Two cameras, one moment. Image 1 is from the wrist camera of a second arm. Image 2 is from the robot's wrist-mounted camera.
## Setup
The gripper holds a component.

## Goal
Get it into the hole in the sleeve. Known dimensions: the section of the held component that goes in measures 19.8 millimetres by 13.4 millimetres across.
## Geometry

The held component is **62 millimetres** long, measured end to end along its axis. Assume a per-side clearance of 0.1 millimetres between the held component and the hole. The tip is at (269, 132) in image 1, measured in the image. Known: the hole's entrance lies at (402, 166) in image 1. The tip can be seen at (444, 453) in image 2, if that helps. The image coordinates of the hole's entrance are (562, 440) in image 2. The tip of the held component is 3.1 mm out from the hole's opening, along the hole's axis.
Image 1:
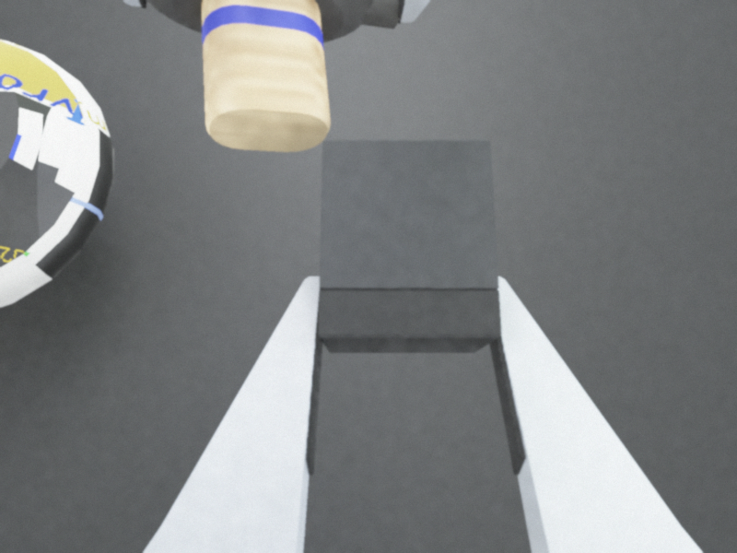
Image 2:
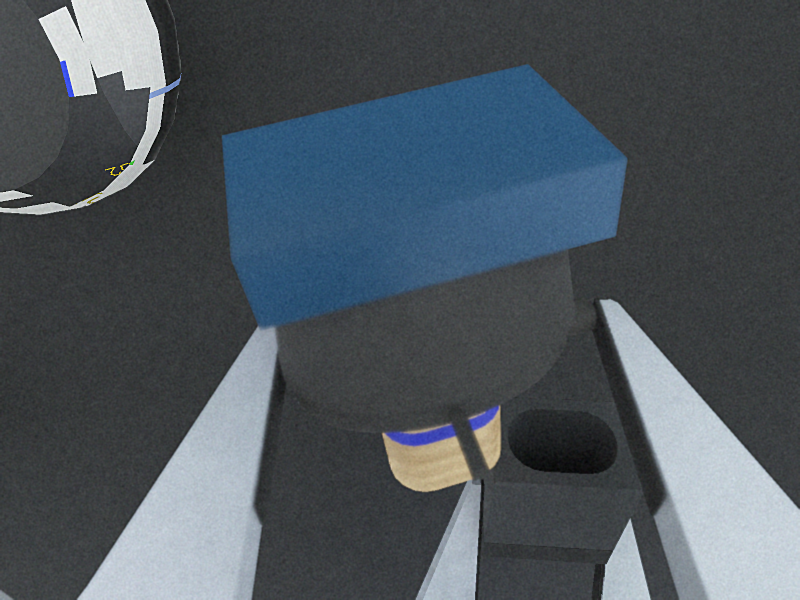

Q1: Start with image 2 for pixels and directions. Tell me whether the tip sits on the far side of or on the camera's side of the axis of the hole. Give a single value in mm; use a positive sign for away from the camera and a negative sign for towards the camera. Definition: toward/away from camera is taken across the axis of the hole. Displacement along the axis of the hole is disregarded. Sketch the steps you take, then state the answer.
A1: Image 2: tip at (444, 453), hole at (562, 440)
Image 1: tip at (269, 132), hole at (402, 166)
Let g be the gap along the axis, d the offset away from image 2's camera, and s the offset to the right in image 2
s ≈ -20.2 mm
In image 2 it looks -8.9 mm out along the axis: 0.57 g + 0.81 d + 0.12 s = -8.9
In image 1 it looks 6.0 mm out along the axis: 0.9 g - 0.42 d + 0.06 s = 6.0
Solving: g = 3.2 mm, d = -10.3 mm
So: -10.3
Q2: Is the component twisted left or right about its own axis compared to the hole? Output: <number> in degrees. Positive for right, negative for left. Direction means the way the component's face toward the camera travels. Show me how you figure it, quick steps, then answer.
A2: Across its tip, its midline runs from (393, 468) to (494, 438)
Matched to the hole, that would run from (392, 453) to (498, 453)
So it's rolled about 18° right
So: +18
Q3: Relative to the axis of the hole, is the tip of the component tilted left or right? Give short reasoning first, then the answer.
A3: Tip at (444, 453)
50 mm back along its center line: (414, 230)
If it were straight, that would be at (457, 230)
The difference has a component of 41.1 px left
At about 8.11 px/mm, that's 41.1 / 8.11 = 5.1 mm
Its rear end leans asin(5.1 / 50) = 6° that way, so its tip points right
So: right
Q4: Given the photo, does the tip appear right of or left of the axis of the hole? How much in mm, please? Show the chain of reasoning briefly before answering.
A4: Tip at (444, 453), hole at (562, 440)
Gap along the axis ≈ 3.1 mm
Pushed straight in, it lands at (444, 462)
Its miss has a component of 112.1 px left
Scale that way ≈ 5.56 px/mm
Offset = 112.1 / 5.56 = 20.2 mm
So: left, 20.2 mm
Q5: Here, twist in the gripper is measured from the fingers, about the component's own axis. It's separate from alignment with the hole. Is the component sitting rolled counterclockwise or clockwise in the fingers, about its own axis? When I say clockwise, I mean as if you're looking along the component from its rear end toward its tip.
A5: counterclockwise
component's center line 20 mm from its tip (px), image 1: (262, 26)
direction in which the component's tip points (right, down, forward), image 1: [0.10, 0.96, -0.25]
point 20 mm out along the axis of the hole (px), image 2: (582, 372)
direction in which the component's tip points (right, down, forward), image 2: [0.12, 0.72, 0.69]
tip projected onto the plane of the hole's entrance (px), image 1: (268, 149)
